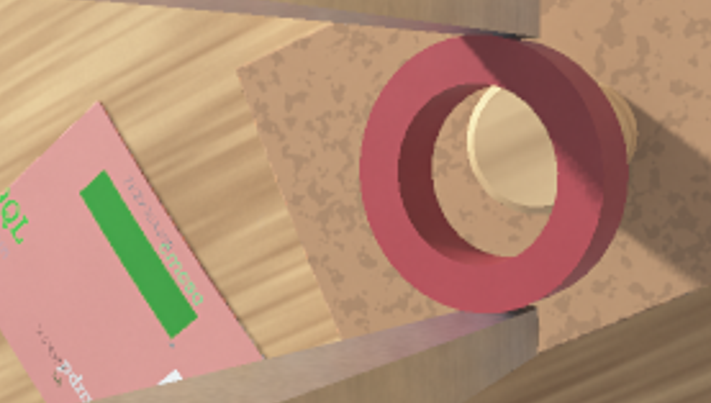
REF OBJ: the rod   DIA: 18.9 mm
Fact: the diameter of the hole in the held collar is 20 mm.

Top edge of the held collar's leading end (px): x=506, y=39
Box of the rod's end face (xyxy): [473, 77, 599, 206]
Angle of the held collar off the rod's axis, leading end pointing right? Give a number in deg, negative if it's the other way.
15
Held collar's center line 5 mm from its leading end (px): x=486, y=173
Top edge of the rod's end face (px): x=535, y=77
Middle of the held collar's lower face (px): x=506, y=171
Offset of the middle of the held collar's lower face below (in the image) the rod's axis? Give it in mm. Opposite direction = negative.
3
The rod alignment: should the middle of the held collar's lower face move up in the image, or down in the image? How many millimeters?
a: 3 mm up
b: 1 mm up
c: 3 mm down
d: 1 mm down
a
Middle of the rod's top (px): x=535, y=142
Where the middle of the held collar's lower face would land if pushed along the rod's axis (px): x=528, y=164
